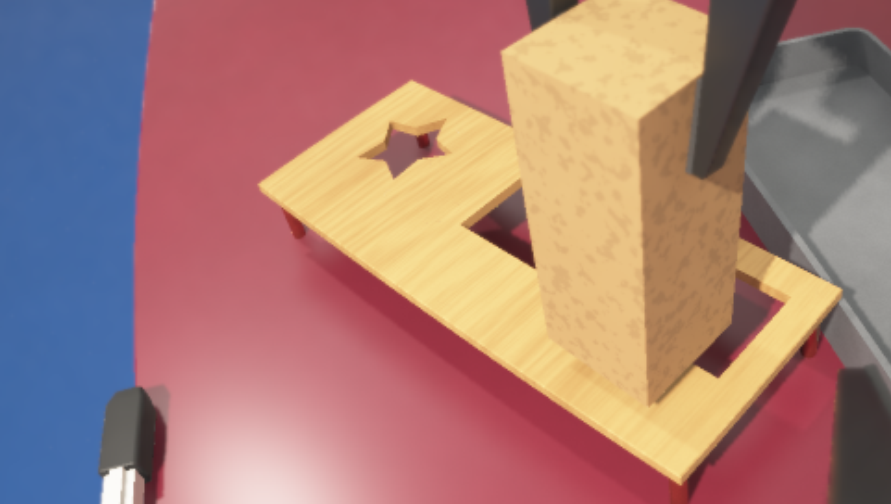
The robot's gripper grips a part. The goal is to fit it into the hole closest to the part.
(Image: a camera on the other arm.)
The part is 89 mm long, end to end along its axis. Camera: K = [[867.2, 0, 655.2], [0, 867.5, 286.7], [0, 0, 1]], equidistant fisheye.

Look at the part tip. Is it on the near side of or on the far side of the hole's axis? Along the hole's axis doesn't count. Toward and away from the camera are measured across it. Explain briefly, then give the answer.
Bottom at (640,330), hole at (704,307)
Gap along the axis ≈ 7.1 mm
Pushed straight in, it lands at (641,347)
Its miss has a component of 36.9 px to the near side
Scale that way ≈ 2.8 px/mm
Offset = 36.9 / 2.8 = 13.2 mm
So: near side

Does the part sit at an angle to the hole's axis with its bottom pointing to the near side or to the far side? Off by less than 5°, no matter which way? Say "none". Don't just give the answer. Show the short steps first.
If it were straight, the part would be seen about 40° from end-on
It's seen about 38° from end-on
Its rear end leans 40 - 38 = 2° to the near side, so its bottom points to the far side
So: none

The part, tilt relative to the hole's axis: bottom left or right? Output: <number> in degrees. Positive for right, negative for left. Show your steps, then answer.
Bottom at (640,330)
50 mm back along its center line: (634,190)
If it were straight, that would be at (626,184)
The difference has a component of 7.7 px right
At about 4.55 px/mm, that's 7.7 / 4.55 = 1.7 mm
Its rear end leans asin(1.7 / 50) = 2° that way, so its bottom points left
So: -2

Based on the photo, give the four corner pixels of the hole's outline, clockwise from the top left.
(614,317), (691,245), (791,297), (718,378)

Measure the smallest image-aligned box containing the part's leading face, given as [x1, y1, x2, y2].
[548, 262, 731, 408]

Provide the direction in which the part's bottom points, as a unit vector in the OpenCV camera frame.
[0.01, 0.65, 0.76]

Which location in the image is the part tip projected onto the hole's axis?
(703,290)
